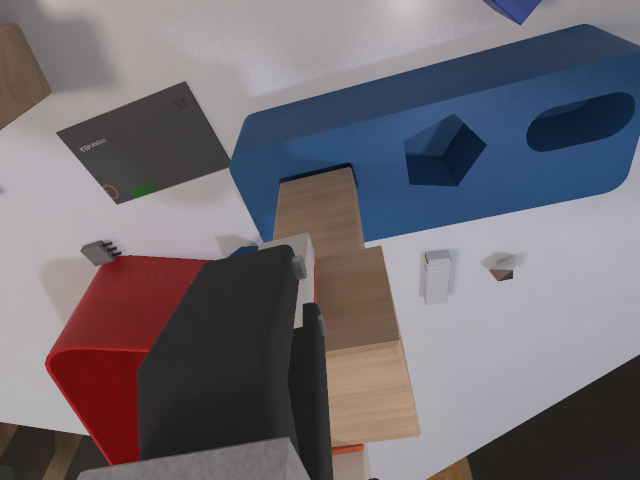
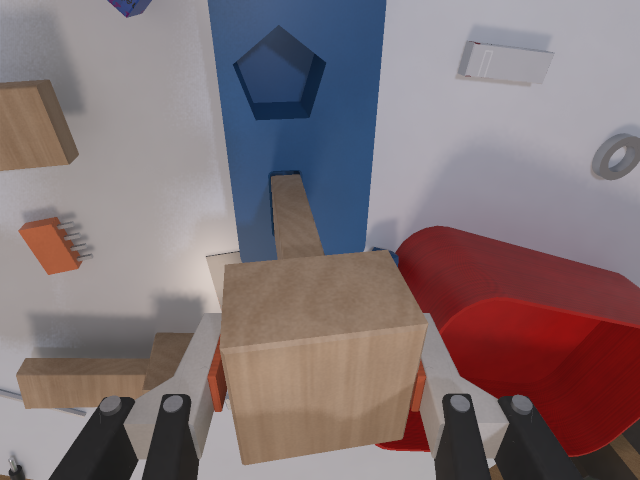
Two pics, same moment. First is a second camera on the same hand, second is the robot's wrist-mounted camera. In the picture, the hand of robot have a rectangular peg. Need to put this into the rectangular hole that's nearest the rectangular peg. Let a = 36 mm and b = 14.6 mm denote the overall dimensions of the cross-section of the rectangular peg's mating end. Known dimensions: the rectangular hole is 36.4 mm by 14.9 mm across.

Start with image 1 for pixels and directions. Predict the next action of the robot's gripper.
It's lined up and straight, so slide it straight in.
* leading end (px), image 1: x=318, y=187
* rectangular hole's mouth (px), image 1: x=318, y=184
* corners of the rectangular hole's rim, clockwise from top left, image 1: x=279, y=180, x=350, y=163, x=356, y=188, x=288, y=203
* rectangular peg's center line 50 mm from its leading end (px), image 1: x=319, y=255
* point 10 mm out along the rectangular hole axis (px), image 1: x=318, y=195
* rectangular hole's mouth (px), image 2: x=286, y=205
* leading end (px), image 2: x=287, y=207
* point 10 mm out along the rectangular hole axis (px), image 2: x=288, y=214
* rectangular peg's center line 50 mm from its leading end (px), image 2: x=299, y=266
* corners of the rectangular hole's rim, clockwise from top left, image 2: x=269, y=173, x=300, y=171, x=301, y=233, x=274, y=236
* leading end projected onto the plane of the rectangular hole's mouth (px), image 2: x=286, y=205
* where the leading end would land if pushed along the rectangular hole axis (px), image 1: x=318, y=184

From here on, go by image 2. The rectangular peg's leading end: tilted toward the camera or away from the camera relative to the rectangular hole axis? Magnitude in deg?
0°
